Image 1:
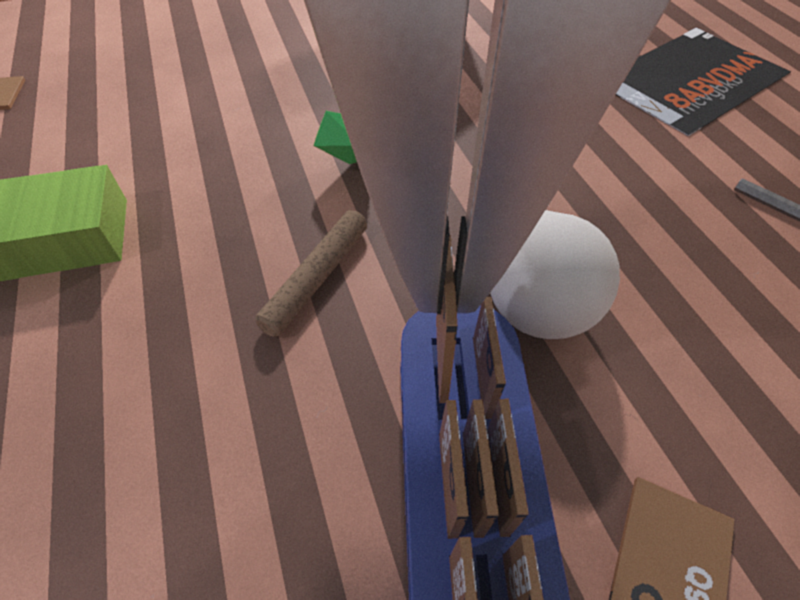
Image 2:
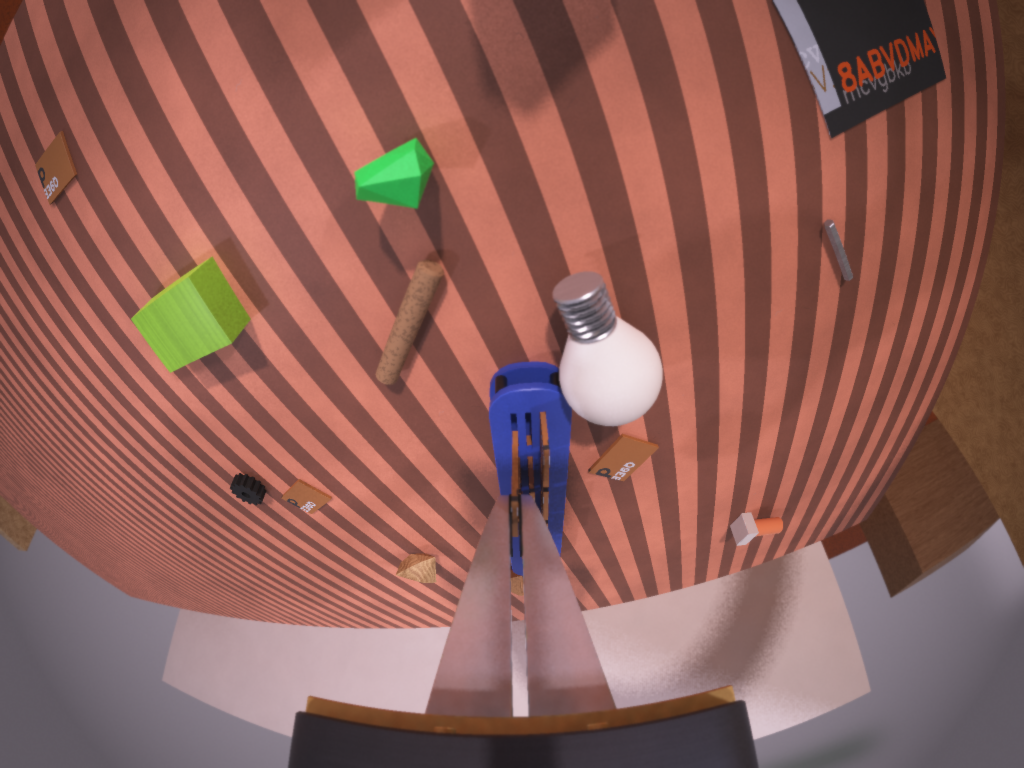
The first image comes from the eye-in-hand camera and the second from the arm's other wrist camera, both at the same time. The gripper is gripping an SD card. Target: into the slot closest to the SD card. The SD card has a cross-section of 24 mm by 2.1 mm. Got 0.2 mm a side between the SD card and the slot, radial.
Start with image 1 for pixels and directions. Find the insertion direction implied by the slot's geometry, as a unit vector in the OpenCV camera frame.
[-0.01, 0.58, 0.81]

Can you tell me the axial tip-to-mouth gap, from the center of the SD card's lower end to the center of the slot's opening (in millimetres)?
9.2 mm

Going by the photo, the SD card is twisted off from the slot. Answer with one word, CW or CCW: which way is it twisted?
CW

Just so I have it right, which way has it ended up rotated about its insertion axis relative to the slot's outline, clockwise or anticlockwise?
Clockwise

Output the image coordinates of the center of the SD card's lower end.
(441, 359)

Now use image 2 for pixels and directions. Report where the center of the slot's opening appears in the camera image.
(515, 434)

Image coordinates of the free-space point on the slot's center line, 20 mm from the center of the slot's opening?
(516, 473)

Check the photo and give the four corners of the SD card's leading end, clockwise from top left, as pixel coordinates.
(512, 430), (518, 430), (518, 470), (513, 470)

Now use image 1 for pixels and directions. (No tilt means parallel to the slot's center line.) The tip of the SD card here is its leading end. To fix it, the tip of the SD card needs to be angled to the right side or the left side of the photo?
It needs to be angled to the left side.

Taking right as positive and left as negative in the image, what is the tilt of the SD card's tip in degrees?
2°

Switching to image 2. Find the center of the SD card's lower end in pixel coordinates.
(515, 451)

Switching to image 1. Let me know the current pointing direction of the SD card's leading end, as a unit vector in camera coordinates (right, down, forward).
[0.02, 0.61, 0.79]

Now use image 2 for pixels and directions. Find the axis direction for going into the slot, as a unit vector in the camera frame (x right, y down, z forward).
[-0.03, -0.67, 0.74]

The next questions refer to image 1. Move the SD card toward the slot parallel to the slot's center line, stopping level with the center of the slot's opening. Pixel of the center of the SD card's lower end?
(439, 377)

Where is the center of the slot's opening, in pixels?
(439, 376)

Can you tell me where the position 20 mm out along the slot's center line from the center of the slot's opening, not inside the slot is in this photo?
(445, 336)

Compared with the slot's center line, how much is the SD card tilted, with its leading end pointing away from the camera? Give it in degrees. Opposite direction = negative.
-1

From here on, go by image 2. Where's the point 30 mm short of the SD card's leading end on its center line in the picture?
(515, 515)

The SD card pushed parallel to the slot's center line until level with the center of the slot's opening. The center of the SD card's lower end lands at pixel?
(515, 434)

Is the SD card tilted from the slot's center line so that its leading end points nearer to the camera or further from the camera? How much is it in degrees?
Further, 2°

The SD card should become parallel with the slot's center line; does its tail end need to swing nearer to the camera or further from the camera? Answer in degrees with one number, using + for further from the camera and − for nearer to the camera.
+2

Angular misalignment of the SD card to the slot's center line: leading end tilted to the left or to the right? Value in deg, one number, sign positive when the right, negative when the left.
+2
